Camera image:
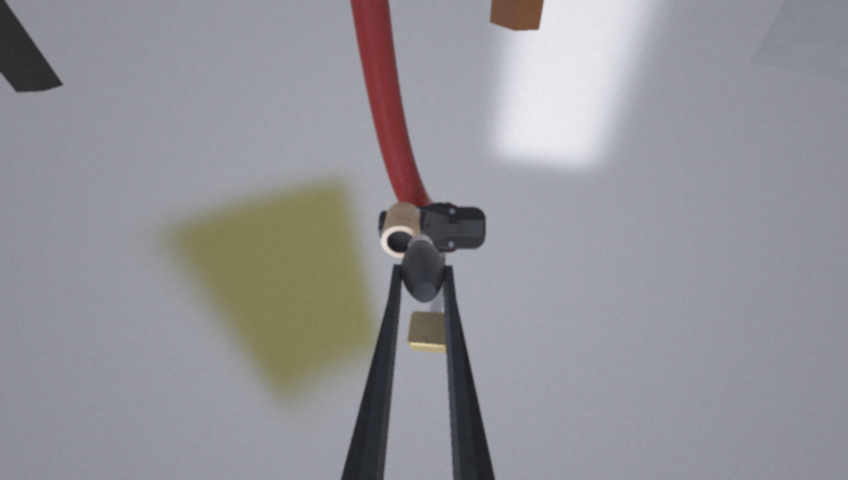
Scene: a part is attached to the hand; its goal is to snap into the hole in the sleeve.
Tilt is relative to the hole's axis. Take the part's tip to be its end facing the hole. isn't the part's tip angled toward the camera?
no
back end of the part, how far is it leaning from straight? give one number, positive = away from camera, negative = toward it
-18°
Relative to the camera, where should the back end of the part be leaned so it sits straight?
Away from the camera
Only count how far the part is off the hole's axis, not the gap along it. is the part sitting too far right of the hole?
yes
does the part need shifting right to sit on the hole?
no
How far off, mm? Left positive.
-11.1 mm
